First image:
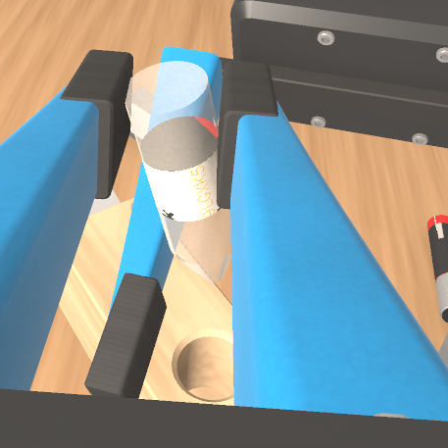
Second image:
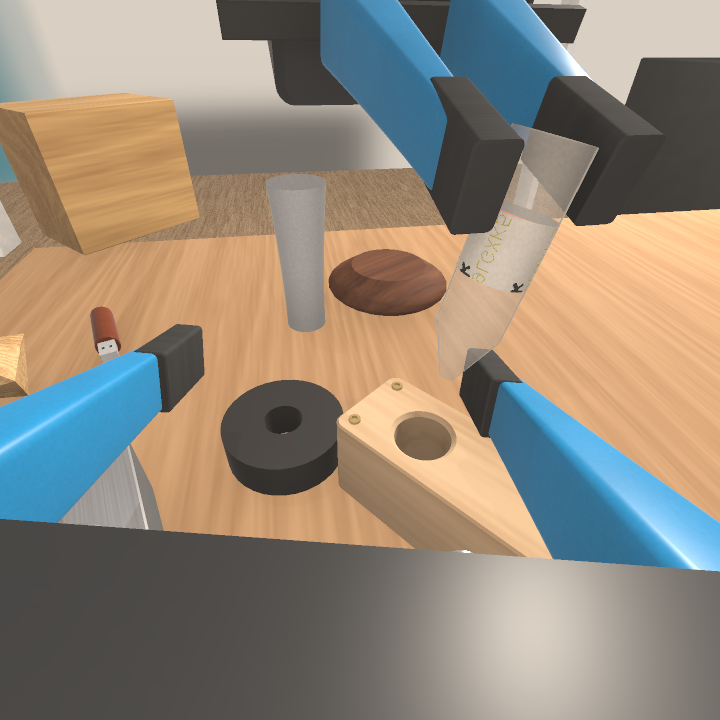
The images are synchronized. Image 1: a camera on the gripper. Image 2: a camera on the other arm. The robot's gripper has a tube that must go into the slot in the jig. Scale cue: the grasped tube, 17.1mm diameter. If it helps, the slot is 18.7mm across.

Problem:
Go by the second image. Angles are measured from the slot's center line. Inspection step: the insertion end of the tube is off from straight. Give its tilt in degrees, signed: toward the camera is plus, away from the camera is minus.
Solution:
7.8°
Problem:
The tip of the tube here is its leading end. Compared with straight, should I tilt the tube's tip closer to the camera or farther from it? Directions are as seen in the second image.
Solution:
Farther from the camera.
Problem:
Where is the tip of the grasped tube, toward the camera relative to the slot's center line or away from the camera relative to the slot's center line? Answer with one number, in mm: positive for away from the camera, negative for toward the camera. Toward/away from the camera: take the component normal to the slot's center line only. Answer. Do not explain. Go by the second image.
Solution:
-4.0
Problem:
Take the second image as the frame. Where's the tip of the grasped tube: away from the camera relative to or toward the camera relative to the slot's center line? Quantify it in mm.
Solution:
4.0 mm toward
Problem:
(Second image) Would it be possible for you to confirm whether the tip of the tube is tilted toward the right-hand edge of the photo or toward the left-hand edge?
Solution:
It is tilted toward the left-hand edge.
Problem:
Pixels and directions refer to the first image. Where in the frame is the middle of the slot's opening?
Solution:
(211, 363)
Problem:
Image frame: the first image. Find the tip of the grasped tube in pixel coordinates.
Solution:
(214, 276)
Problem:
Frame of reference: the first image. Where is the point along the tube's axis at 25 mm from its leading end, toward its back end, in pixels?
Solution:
(196, 206)
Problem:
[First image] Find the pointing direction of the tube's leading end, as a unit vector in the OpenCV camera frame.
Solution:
[0.17, 0.78, 0.60]
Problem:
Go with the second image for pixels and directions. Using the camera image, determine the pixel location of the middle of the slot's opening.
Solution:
(423, 434)
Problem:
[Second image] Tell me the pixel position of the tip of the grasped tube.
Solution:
(446, 375)
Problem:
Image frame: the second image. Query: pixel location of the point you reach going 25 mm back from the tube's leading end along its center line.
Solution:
(483, 293)
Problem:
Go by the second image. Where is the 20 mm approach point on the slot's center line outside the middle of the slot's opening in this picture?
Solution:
(430, 389)
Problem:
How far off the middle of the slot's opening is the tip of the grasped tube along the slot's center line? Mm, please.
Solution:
29.3 mm
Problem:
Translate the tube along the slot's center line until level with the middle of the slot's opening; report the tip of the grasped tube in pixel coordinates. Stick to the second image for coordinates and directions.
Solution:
(433, 446)
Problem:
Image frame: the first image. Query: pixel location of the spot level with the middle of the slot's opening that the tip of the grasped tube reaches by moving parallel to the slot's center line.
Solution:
(206, 346)
